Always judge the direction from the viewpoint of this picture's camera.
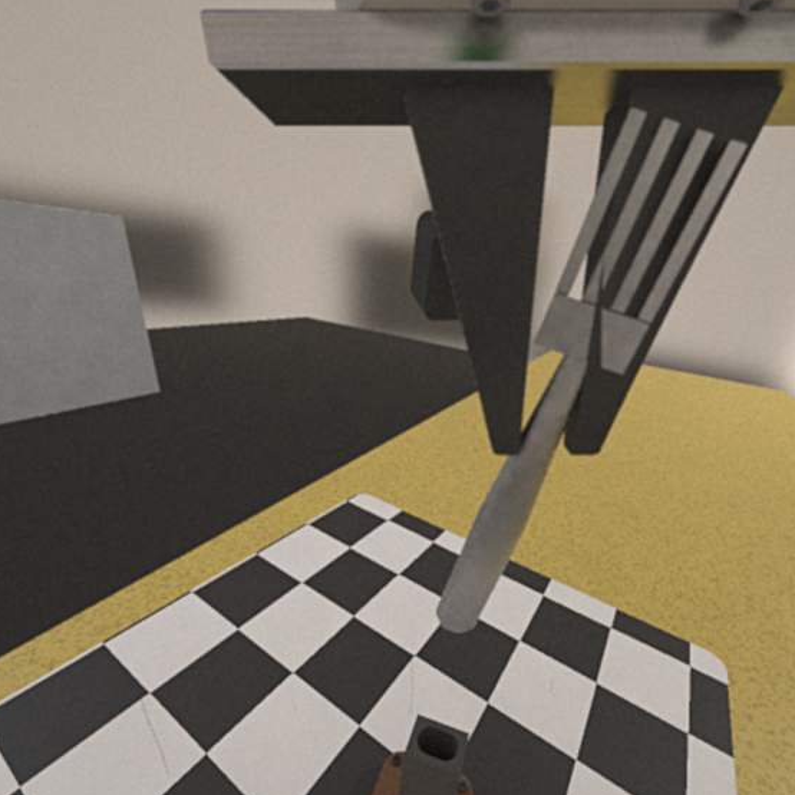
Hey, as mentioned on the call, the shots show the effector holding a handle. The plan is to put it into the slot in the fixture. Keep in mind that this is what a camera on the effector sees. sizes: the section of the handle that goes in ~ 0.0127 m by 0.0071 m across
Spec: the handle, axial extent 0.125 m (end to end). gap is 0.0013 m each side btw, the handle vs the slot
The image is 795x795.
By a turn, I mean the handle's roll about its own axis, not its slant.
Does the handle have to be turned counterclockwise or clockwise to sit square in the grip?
counterclockwise
